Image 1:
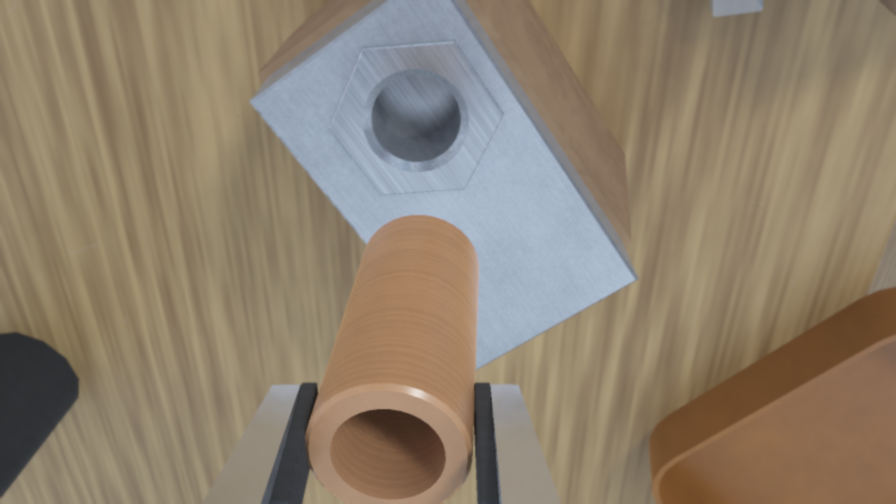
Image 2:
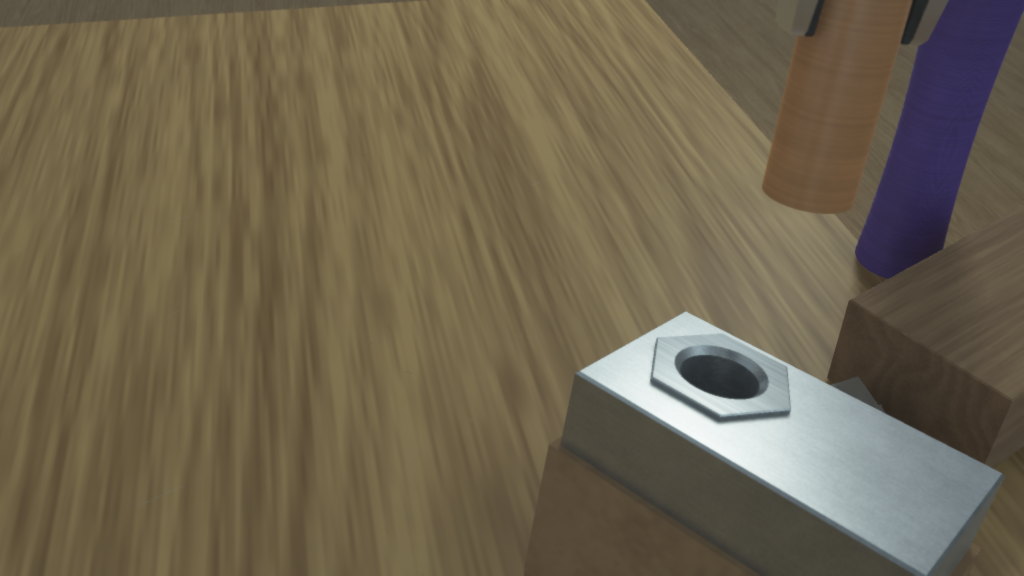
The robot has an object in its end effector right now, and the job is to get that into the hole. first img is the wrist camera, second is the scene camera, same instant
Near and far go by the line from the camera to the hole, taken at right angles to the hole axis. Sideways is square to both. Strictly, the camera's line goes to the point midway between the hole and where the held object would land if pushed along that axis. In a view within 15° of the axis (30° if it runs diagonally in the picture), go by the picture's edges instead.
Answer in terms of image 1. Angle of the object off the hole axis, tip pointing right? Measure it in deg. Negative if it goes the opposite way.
3
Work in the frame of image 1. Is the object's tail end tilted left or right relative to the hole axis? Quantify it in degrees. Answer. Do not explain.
3° left
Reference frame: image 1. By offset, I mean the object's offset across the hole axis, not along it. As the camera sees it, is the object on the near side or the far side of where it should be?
the far side
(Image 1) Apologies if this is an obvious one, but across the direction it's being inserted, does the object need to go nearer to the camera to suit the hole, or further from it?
nearer
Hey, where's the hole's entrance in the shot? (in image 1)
(415, 122)
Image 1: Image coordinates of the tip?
(420, 268)
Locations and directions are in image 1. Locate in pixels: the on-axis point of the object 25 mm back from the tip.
(407, 342)
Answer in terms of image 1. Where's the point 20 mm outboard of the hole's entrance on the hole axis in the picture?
(412, 149)
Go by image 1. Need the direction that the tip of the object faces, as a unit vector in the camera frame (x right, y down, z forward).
[0.05, -0.45, 0.89]
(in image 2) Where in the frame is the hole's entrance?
(721, 371)
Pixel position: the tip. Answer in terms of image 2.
(807, 194)
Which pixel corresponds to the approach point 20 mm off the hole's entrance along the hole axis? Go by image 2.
(739, 309)
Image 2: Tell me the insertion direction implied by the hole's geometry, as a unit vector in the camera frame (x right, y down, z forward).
[-0.14, 0.87, 0.48]
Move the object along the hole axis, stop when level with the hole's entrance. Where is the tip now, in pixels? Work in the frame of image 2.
(745, 391)
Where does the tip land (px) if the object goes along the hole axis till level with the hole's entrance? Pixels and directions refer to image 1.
(427, 158)
